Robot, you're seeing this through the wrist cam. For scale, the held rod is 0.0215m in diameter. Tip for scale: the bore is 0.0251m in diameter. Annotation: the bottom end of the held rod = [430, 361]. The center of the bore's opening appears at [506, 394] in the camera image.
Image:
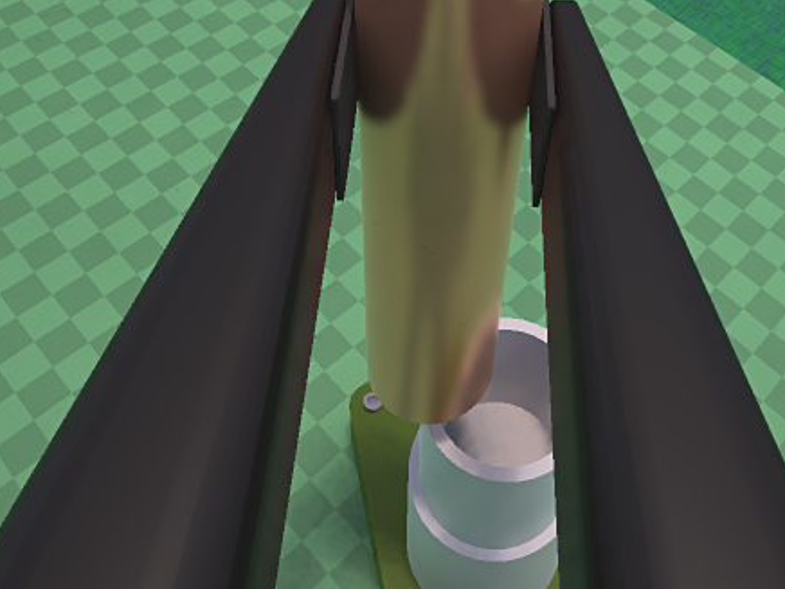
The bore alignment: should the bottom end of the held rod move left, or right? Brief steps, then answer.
Tip at [430, 361], bore at [506, 394]
Gap along the axis ≈ 8.6 mm
Pushed straight in, it lands at [429, 386]
Its miss has a component of 77.8 px left
Scale that way ≈ 5.65 px/mm
Offset = 77.8 / 5.65 = 13.8 mm
So: Right
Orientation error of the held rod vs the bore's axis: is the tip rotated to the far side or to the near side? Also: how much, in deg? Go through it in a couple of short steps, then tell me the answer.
If it were straight, the held rod would be seen about 28° from end-on
It's seen about 28° from end-on
Its rear end leans 28 - 28 = 0°
So: 0°
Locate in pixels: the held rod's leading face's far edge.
[438, 305]
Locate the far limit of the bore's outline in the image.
[511, 330]
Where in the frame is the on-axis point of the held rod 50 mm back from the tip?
[440, 181]
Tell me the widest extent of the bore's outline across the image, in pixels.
142 px
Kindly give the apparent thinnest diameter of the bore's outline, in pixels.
136 px
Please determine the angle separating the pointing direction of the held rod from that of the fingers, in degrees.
90°
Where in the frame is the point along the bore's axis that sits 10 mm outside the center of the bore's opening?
[511, 366]
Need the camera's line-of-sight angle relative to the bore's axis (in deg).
27°
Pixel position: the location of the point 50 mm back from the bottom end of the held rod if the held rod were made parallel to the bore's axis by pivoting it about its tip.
[440, 179]
